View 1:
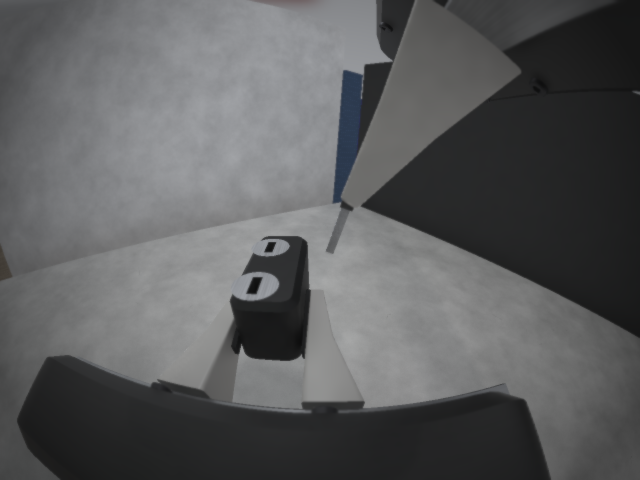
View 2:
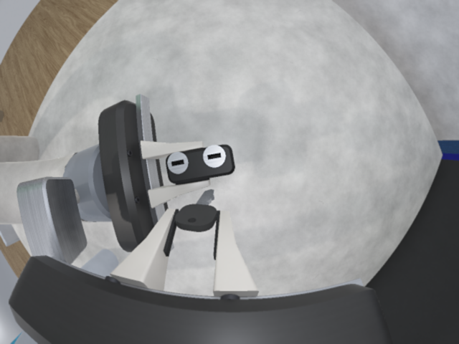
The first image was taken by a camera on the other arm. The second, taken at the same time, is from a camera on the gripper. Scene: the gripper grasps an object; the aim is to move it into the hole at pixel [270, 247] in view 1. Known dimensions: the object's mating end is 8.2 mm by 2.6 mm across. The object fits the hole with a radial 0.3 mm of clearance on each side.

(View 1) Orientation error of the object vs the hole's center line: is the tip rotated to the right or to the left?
Left

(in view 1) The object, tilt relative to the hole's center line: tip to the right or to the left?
Left

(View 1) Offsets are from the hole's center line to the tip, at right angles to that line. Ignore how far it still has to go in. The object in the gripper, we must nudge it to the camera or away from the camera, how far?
Away from the camera, 7.5 mm.

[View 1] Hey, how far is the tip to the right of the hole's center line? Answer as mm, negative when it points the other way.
20.9

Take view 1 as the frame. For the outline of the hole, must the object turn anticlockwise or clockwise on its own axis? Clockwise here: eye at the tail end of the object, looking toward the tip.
Anticlockwise

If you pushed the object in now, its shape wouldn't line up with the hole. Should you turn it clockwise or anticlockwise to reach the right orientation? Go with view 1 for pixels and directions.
Turn it anticlockwise.

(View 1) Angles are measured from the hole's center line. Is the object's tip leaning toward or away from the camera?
It's leaning away from the camera.

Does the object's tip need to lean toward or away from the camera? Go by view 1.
It needs to lean toward the camera.

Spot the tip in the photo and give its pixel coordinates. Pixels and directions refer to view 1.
(329, 251)

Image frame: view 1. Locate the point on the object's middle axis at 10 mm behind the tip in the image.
(337, 229)

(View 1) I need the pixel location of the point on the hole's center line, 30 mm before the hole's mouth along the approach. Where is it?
(263, 165)

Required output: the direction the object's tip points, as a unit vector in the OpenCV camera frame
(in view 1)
[-0.26, 0.77, 0.58]

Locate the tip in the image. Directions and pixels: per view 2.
(212, 191)

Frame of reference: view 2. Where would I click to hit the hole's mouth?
(214, 156)

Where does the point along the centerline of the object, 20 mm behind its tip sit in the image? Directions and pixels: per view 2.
(202, 206)

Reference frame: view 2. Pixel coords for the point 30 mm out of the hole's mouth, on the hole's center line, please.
(208, 153)

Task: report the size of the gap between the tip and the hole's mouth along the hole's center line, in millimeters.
0.7

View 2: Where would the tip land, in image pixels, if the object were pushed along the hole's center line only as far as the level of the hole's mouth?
(212, 191)

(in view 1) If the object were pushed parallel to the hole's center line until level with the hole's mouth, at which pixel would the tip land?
(329, 253)

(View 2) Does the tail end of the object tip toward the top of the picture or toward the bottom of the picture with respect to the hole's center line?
Down

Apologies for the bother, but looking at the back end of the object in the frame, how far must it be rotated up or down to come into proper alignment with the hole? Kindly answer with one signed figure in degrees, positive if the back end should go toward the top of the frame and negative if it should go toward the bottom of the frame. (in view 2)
+17.3°
